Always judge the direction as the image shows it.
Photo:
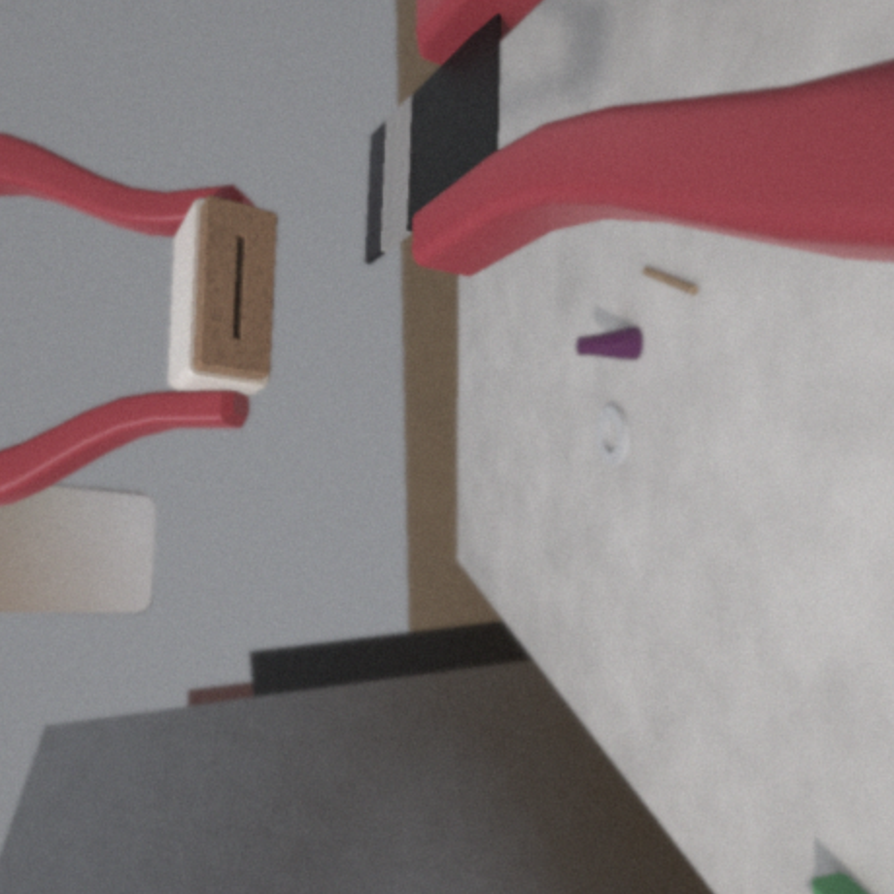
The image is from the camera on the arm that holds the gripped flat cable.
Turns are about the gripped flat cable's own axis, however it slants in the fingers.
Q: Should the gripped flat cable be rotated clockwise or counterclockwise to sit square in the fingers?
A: counterclockwise
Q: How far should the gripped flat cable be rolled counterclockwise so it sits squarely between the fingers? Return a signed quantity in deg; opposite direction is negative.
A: 6
